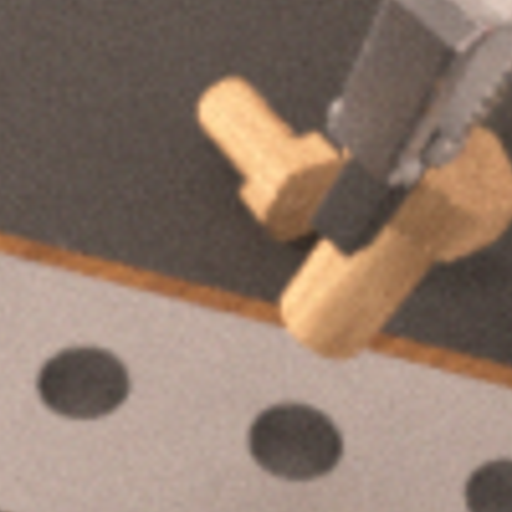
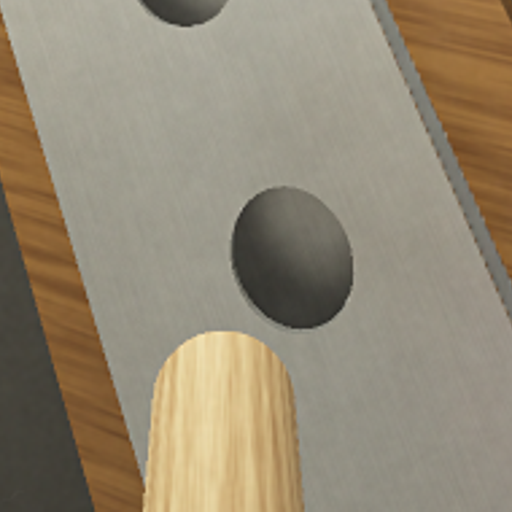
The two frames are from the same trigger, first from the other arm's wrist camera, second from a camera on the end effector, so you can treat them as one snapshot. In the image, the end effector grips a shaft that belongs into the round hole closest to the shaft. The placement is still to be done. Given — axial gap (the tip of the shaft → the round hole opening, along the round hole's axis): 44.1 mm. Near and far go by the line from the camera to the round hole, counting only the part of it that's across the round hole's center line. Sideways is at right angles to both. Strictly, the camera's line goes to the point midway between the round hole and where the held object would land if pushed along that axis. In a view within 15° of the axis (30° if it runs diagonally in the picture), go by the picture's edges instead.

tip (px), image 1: [323, 322]
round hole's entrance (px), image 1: [295, 440]
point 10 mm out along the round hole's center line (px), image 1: [301, 416]
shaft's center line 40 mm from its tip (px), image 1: [420, 192]
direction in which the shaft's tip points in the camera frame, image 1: [-0.36, 0.64, 0.68]
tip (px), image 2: [223, 403]
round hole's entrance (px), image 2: [290, 258]
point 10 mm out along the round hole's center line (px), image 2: [278, 284]
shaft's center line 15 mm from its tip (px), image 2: [223, 509]
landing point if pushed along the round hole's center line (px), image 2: [290, 263]
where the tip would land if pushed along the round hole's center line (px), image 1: [298, 442]
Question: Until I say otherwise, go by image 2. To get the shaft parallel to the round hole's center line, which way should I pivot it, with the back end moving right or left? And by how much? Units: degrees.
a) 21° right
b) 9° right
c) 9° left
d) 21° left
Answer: d
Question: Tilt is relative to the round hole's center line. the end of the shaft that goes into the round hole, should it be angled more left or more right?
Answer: right
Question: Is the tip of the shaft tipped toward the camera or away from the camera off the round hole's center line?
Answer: toward
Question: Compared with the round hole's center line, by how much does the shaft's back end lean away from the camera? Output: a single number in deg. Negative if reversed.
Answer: 5
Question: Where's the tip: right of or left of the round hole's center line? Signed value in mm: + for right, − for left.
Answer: 0.4
